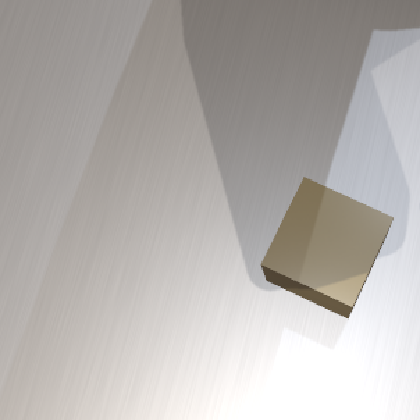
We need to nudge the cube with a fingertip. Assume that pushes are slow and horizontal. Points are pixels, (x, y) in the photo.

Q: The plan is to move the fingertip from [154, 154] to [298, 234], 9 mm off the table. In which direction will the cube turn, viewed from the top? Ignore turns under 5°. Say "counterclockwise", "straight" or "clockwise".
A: straight
